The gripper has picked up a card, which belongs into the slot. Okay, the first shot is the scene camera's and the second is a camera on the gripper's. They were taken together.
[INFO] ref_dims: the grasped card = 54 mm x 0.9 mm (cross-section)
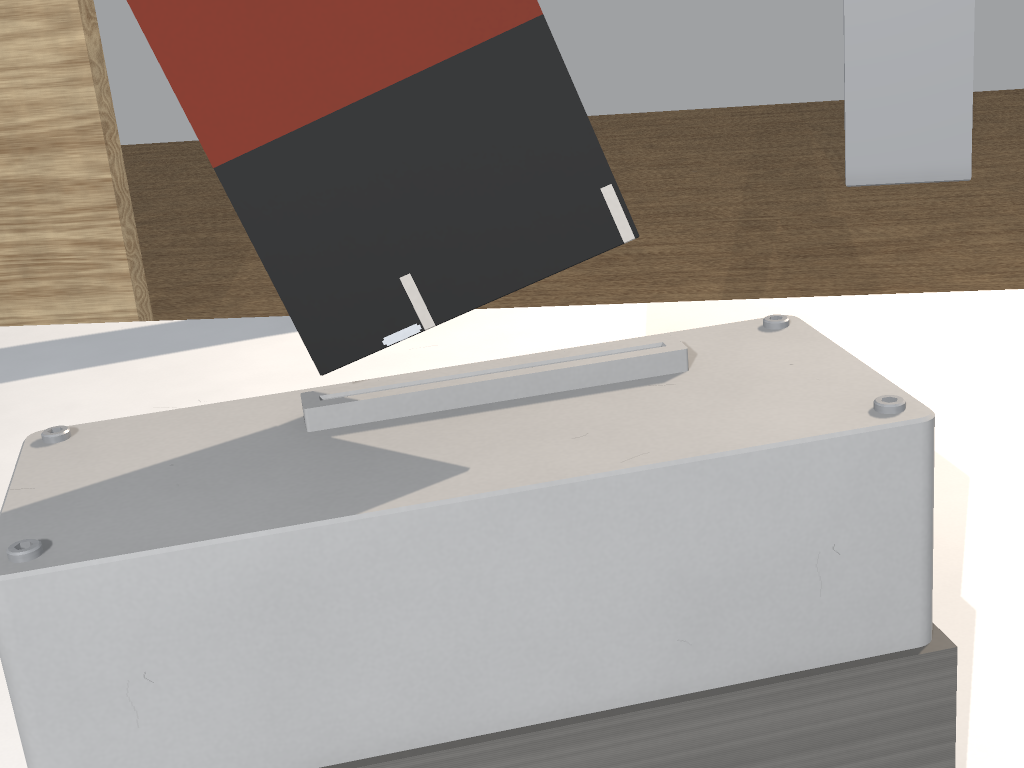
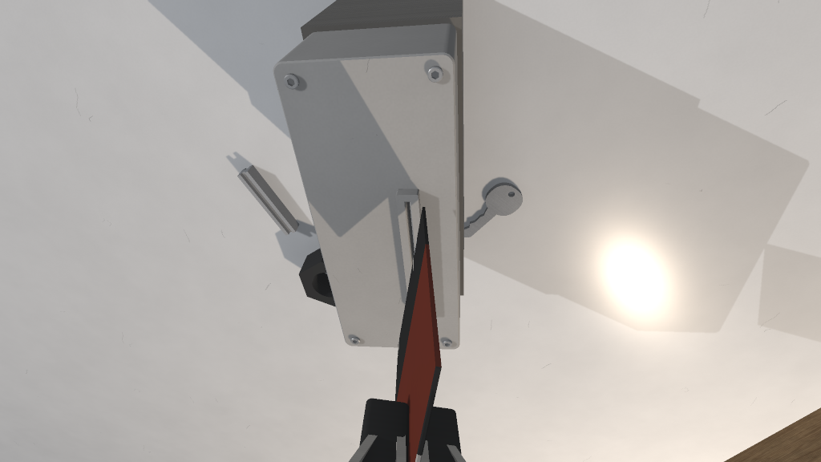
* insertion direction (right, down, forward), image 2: [0.10, -0.61, 0.79]
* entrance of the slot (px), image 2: [413, 263]
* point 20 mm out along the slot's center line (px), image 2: [407, 302]
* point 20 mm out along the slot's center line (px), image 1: [483, 246]
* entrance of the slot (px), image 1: [495, 370]
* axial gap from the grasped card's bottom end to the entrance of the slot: 1.1 cm
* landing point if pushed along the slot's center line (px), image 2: [413, 259]
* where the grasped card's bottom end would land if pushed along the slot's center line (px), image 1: [484, 371]
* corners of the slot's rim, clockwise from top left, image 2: [405, 205], [409, 205], [419, 310], [416, 310]
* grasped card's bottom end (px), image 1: [477, 307]
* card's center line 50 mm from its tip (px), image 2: [410, 367]
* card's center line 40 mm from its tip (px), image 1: [362, 65]
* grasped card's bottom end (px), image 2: [410, 279]
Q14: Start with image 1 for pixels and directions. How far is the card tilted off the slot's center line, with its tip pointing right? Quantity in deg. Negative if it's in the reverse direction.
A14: 19
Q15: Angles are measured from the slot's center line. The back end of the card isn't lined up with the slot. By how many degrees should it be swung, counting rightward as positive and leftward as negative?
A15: +19°
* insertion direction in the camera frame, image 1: [0.09, 0.94, 0.34]
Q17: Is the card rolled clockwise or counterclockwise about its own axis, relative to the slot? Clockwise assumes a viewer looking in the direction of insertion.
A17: clockwise
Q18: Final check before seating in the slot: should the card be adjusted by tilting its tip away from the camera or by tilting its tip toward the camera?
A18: It should be adjusted by tilting its tip 4° away from the camera.
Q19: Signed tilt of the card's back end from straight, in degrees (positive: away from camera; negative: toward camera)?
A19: +4°
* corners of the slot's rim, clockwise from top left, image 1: [328, 395], [654, 344], [657, 346], [329, 398]
